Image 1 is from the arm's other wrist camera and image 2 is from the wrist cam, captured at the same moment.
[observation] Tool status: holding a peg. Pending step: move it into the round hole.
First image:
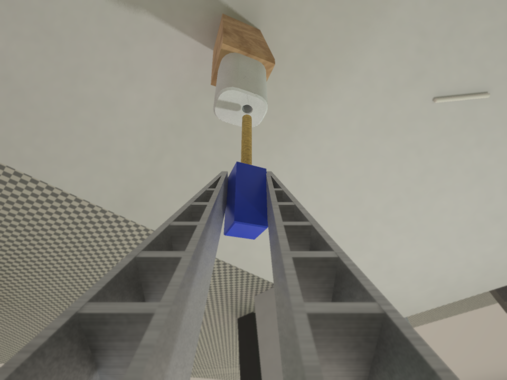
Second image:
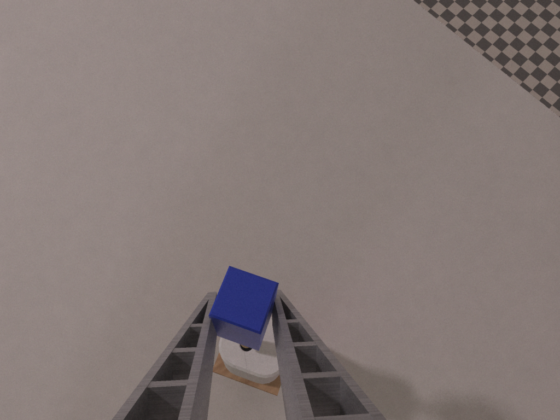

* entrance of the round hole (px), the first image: (247, 109)
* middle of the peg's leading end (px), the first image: (246, 118)
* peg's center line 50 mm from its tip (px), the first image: (245, 201)
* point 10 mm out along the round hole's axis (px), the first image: (246, 122)
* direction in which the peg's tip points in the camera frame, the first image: [-0.01, -0.84, 0.54]
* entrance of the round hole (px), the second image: (246, 343)
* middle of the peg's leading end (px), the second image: (246, 341)
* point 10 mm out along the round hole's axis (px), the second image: (246, 339)
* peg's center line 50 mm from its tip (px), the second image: (245, 311)
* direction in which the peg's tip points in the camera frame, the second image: [-0.06, 0.45, 0.89]
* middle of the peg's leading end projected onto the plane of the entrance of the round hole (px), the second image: (246, 344)
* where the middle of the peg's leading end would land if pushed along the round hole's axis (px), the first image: (247, 109)
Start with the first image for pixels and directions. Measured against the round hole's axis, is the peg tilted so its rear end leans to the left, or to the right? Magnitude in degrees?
right, 0.2 deg
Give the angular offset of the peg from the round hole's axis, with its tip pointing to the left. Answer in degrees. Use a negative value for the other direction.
0.2
